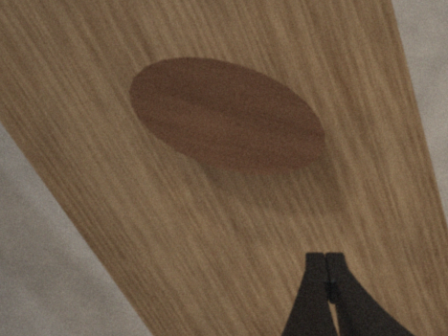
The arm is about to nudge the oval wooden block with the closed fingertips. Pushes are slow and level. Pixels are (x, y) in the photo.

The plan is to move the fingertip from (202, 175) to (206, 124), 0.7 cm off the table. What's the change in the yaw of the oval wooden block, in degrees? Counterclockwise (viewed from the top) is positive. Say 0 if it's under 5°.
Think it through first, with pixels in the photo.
In the photo, it goes mostly up.
The center of mass is at (235, 119).
The push's line passes left of the center of mass.
Pushing up, left of the center of mass, turns it clockwise.
Answer: -20
